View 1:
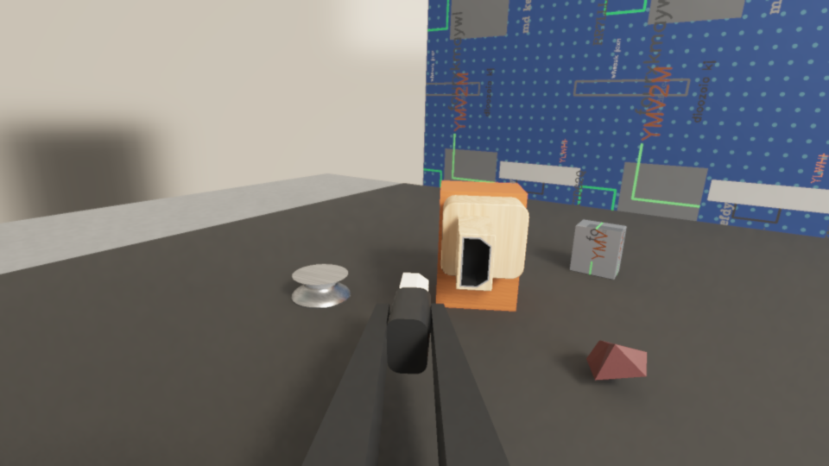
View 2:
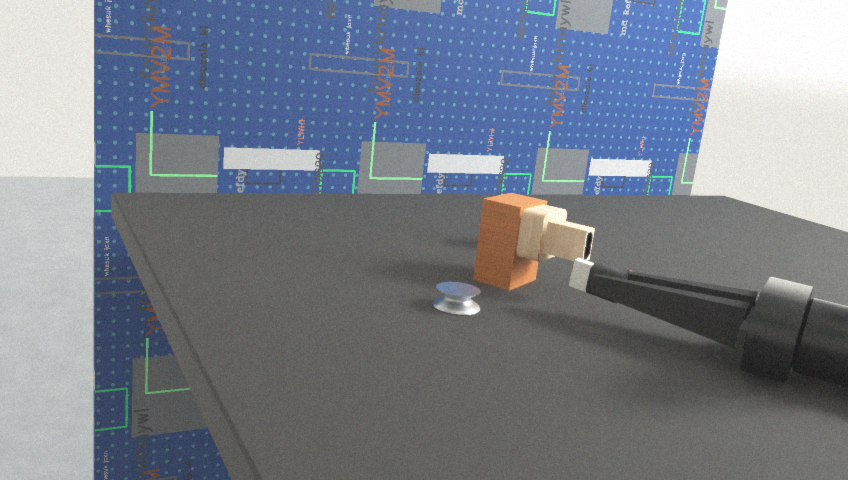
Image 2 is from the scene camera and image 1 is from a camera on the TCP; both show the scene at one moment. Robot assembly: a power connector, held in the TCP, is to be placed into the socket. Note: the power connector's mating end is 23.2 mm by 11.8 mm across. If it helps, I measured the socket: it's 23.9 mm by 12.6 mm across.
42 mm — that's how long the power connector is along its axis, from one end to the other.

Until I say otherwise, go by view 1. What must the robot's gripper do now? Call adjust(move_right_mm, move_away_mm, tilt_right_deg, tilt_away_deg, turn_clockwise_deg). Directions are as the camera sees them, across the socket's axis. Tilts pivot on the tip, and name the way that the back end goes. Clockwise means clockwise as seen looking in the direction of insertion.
adjust(27.9, -16.4, 0, -4, 1)
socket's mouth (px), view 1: (475,262)
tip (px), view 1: (416,294)
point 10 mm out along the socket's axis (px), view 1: (476,270)
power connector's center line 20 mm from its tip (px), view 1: (412,317)
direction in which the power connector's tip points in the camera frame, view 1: [0.09, -0.35, 0.93]
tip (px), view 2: (574,271)
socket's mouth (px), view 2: (588,245)
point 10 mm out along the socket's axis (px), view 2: (599,248)
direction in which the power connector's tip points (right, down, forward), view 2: [-0.80, -0.30, 0.52]
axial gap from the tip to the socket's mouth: 3.0 mm
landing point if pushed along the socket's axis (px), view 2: (571,270)
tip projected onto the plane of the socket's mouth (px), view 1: (416,292)
